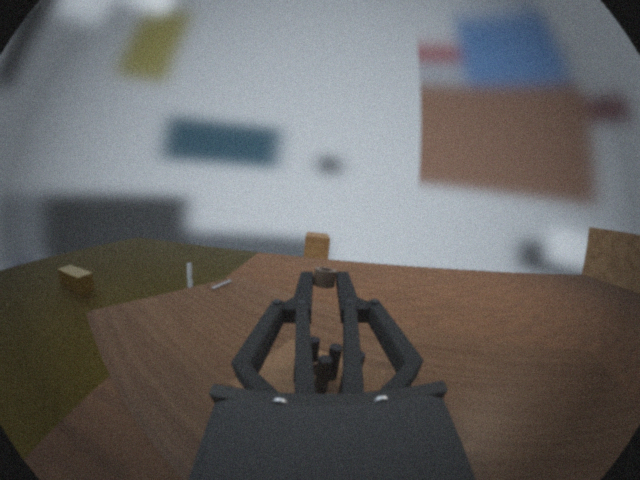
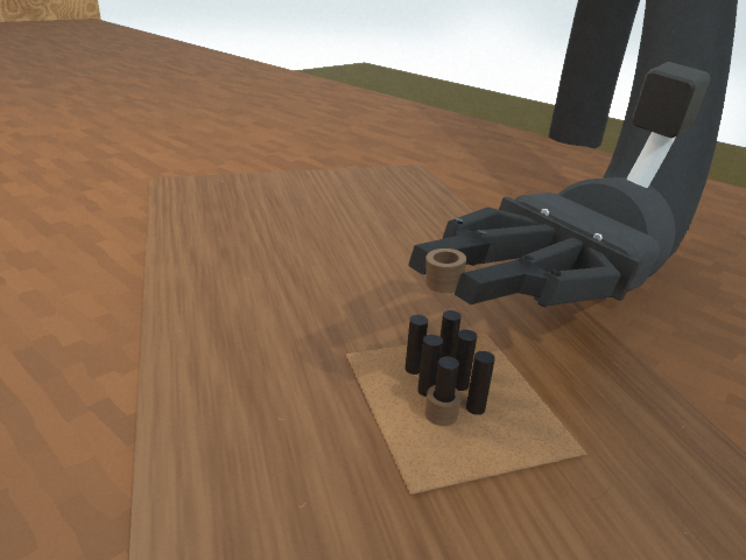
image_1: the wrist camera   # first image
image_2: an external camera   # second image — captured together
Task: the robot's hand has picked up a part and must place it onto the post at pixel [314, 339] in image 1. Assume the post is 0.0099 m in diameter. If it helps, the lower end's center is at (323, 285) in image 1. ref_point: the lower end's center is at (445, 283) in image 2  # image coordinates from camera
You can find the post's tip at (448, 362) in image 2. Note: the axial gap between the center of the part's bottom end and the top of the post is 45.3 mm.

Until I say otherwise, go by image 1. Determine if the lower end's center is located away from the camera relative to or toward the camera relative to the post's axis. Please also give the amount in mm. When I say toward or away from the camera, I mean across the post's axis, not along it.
Away, 7.4 mm
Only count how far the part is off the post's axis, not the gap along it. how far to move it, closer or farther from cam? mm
closer, 7.4 mm
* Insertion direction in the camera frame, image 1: [-0.10, 0.99, 0.13]
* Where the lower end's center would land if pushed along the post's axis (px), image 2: (434, 366)
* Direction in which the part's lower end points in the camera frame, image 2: [0.03, 0.86, 0.50]
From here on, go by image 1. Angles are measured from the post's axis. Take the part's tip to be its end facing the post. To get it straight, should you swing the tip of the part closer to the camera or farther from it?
farther
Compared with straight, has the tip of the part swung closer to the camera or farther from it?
closer
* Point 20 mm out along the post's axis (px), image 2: (453, 328)
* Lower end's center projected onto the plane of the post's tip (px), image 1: (317, 335)
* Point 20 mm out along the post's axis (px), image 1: (316, 318)
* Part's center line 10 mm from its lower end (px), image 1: (325, 272)
